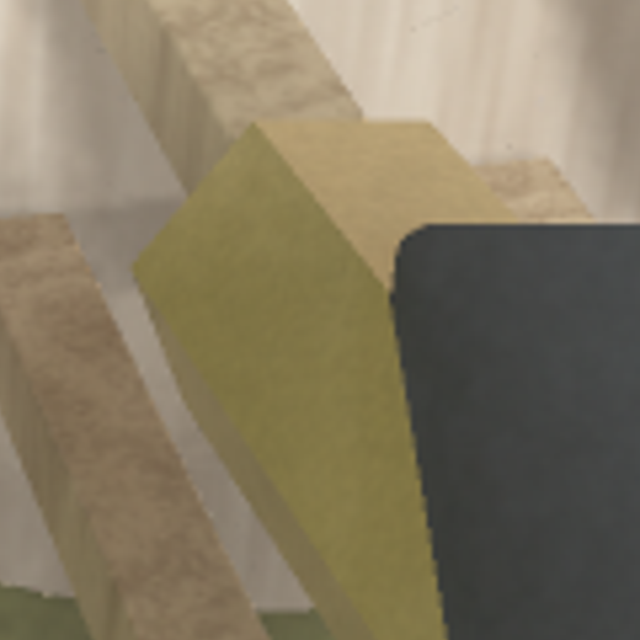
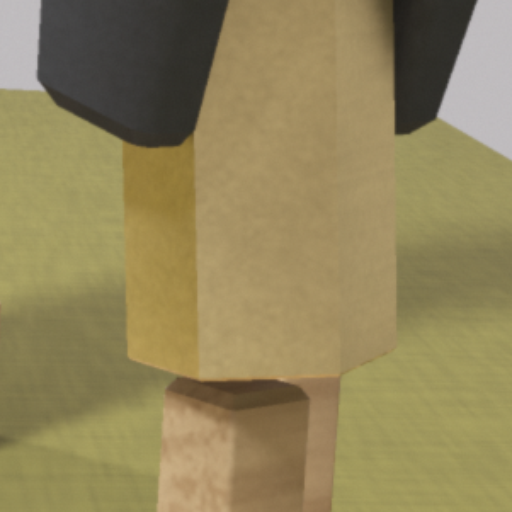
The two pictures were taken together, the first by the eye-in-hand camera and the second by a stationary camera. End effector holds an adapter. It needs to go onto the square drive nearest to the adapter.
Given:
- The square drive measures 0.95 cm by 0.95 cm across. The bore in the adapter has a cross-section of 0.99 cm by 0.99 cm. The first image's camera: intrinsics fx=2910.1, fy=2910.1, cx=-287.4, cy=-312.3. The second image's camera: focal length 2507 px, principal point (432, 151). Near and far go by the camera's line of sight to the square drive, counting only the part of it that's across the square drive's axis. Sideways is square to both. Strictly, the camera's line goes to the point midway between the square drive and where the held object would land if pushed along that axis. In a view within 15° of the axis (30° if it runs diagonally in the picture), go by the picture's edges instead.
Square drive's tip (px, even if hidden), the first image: (308, 213)
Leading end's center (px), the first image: (302, 260)
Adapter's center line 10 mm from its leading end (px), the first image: (375, 356)
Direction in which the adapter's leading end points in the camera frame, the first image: [-0.25, -0.39, 0.89]
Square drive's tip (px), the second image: (238, 381)
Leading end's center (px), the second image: (263, 355)
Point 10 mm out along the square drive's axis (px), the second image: (245, 269)
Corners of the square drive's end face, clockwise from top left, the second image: (175, 377), (242, 367), (301, 385), (234, 395)
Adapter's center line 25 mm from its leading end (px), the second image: (258, 72)
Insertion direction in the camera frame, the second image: [-0.07, 0.99, 0.13]
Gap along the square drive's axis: 2.4 mm
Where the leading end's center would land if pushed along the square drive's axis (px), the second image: (261, 382)
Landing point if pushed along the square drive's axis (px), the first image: (288, 236)
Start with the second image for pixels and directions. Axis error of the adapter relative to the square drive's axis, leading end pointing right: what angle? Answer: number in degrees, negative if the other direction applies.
5
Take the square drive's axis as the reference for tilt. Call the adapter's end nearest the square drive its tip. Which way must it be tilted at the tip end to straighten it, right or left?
left
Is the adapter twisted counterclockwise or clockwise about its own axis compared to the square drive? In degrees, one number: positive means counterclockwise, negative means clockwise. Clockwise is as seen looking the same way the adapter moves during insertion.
21
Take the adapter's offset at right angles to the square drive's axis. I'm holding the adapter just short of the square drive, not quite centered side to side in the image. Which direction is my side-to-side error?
Rightward.
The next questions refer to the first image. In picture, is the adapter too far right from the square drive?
No
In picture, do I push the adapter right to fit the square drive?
Yes
